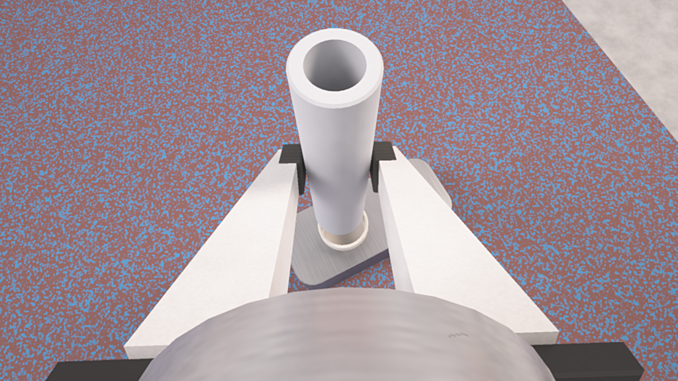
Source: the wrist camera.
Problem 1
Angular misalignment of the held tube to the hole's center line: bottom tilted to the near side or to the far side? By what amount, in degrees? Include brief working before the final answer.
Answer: Bottom at (339, 211)
50 mm back along its center line: (337, 165)
If it were straight, that would be at (331, 165)
The difference has a component of 1.3 px to the near side
At about 2.61 px/mm, that's 1.3 / 2.61 = 0.5 mm
Its back end leans asin(0.5 / 50) = 1° that way, so its bottom points to the far side
Final answer: 1° to the far side

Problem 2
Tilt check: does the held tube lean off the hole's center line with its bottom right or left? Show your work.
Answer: Bottom at (339, 211)
50 mm back along its center line: (337, 165)
If it were straight, that would be at (331, 165)
The difference has a component of 6.5 px right
At about 2.89 px/mm, that's 6.5 / 2.89 = 2.2 mm
Its back end leans asin(2.2 / 50) = 3° that way, so its bottom points left
Final answer: left

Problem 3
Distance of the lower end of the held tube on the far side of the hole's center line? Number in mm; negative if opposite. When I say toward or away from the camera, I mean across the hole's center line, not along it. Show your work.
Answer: Bottom at (339, 211), hole at (342, 223)
Gap along the axis ≈ 16.5 mm
Pushed straight in, it lands at (341, 222)
Its miss has a component of 1.1 px to the far side
Scale that way ≈ 1.93 px/mm
Offset = 1.1 / 1.93 = 0.6 mm
Final answer: +0.6
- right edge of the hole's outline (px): (365, 219)
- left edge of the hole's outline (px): (320, 226)
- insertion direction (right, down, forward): [0.04, 0.37, 0.93]
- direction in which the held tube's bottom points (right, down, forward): [0.00, 0.37, 0.93]
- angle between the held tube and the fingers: 51°
